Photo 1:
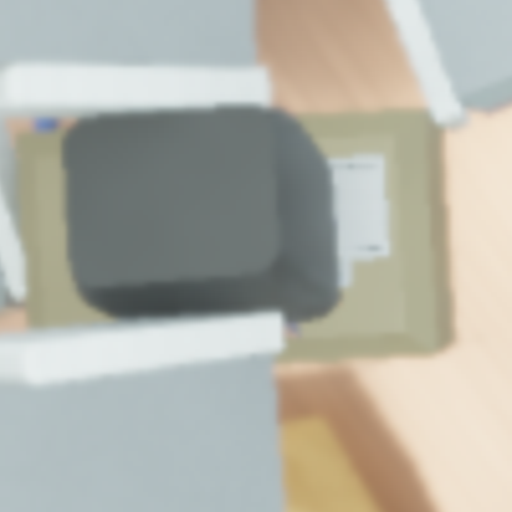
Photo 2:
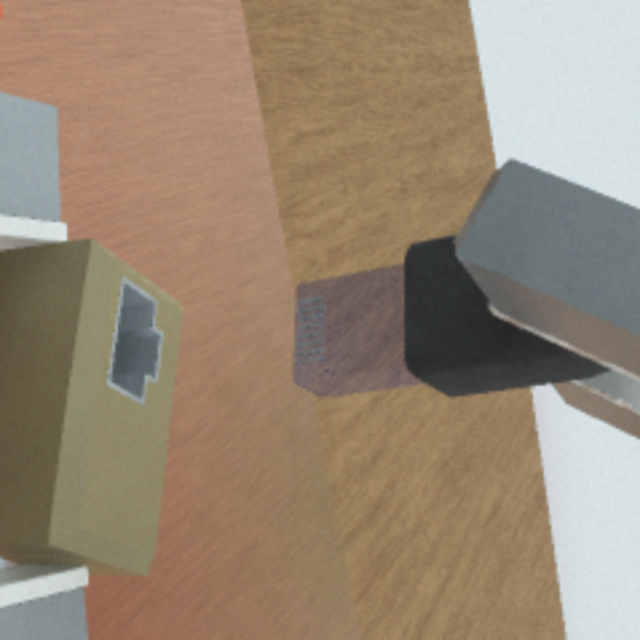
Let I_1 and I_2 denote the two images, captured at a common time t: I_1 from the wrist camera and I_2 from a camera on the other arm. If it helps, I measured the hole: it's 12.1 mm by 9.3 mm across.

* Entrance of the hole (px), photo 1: (307,210)
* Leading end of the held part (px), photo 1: (263,266)
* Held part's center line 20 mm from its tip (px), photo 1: (217,231)
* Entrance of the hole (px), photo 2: (133,341)
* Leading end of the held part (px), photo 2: (308,341)
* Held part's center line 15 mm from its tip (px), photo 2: (428,321)
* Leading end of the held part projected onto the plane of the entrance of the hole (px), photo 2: (149,351)
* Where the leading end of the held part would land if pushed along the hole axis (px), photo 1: (310,257)

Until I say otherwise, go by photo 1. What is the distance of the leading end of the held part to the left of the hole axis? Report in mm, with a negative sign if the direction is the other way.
-0.3

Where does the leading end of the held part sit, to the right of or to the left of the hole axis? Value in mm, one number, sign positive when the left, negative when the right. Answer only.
-0.3

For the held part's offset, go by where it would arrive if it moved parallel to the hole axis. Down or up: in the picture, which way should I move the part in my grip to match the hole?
up

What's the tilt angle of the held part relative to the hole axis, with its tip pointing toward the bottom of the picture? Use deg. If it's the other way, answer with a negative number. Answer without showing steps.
9

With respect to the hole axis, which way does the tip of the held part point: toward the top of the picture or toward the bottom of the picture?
Down

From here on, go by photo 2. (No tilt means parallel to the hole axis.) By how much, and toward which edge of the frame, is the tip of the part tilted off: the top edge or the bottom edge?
6° toward the bottom edge

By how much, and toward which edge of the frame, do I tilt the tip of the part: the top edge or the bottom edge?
6° toward the top edge
